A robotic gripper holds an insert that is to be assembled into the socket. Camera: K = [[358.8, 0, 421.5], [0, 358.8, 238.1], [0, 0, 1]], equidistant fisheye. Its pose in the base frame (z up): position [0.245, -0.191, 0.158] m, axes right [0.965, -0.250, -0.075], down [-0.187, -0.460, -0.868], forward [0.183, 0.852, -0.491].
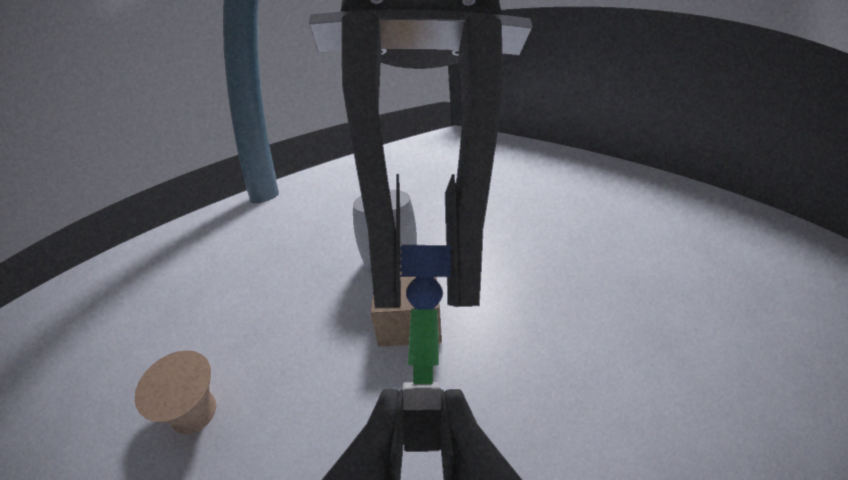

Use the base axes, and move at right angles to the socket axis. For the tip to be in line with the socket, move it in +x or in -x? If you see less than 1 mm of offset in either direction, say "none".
none
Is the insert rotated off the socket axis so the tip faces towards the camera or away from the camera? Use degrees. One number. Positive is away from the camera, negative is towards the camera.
2.2
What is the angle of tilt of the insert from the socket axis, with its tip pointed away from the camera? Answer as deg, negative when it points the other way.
2.2
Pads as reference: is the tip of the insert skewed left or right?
left
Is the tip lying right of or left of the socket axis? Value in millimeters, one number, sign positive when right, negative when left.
0
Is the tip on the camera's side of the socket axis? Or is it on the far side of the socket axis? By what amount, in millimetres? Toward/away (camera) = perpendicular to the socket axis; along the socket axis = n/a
camera's side, 3 mm
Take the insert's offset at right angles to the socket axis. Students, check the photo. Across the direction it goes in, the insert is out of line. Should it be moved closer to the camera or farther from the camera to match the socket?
Farther
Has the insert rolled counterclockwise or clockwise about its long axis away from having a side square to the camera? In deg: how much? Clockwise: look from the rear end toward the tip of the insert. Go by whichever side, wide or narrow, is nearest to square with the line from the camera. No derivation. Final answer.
counterclockwise, 3.1°
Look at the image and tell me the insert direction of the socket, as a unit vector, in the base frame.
[-0.20, -0.58, -0.79]
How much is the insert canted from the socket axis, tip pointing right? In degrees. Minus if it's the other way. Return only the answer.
-1.3
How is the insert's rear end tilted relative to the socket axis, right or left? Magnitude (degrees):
right, 1.3°
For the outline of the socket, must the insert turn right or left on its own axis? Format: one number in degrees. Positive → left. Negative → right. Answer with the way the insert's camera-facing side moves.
0.0
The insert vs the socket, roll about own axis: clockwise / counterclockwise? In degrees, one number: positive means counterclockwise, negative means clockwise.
0.0
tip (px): (423, 383)
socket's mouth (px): (421, 384)
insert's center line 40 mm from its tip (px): (425, 261)
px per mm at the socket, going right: 3.0
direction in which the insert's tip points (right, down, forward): [-0.02, 0.99, -0.10]
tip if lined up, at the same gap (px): (421, 381)
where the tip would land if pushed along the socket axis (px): (423, 387)
